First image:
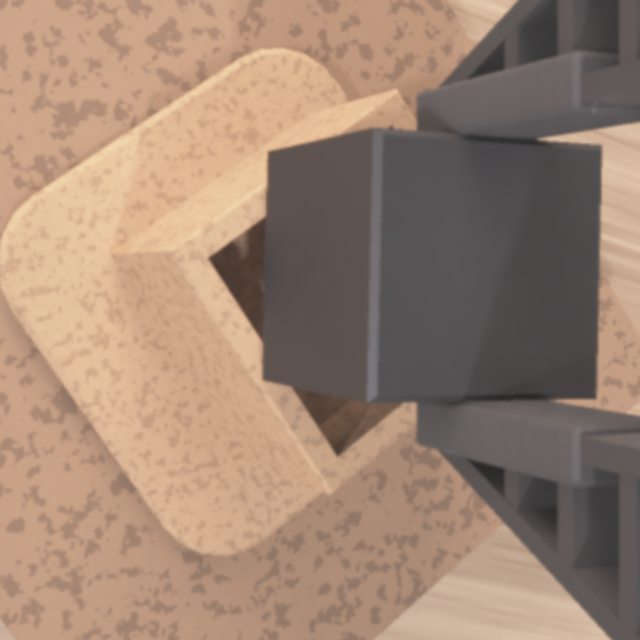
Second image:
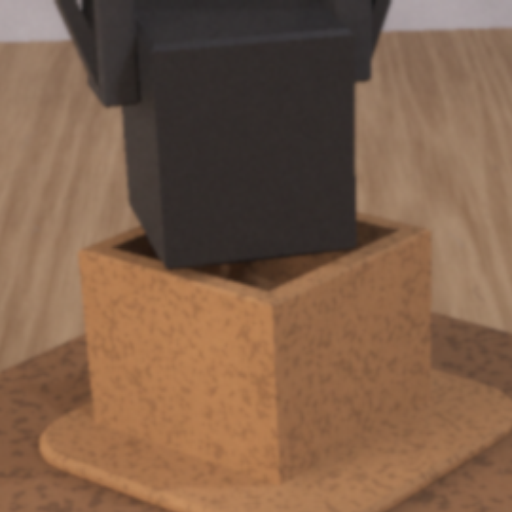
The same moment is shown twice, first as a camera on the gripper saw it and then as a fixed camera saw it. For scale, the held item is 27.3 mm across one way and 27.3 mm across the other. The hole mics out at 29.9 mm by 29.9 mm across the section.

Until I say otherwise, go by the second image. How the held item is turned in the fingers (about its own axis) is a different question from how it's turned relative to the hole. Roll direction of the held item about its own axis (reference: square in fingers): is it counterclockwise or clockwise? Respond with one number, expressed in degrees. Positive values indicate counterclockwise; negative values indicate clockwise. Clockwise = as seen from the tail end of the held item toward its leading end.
-1
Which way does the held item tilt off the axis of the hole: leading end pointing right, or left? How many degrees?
0°
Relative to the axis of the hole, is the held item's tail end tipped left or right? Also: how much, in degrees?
0°
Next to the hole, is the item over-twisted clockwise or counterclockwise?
clockwise
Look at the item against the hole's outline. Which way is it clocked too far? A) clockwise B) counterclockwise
A
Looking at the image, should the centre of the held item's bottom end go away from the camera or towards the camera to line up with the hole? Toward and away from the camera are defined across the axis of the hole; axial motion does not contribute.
Away
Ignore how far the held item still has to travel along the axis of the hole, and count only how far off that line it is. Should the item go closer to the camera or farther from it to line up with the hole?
Farther
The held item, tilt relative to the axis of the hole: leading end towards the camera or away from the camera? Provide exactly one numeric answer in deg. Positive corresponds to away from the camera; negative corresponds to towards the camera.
0
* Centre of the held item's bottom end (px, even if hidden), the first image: [365, 268]
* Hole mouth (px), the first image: [364, 289]
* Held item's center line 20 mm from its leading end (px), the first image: [443, 268]
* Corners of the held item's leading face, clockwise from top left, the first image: [270, 158], [459, 170], [454, 372], [265, 374]
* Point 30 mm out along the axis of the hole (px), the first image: [489, 292]
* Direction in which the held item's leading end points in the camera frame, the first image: [-0.41, 0.00, 0.91]
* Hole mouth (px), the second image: [256, 238]
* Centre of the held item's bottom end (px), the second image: [239, 229]
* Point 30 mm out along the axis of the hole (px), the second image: [246, 27]
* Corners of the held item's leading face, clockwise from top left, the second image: [134, 209], [303, 192], [350, 250], [170, 270]
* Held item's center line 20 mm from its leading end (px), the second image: [233, 90]
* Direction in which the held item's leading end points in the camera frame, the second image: [0.01, 0.84, 0.55]
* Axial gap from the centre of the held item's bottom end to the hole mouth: 2.0 mm
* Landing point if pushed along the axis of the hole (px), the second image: [240, 243]
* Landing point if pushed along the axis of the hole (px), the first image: [358, 268]
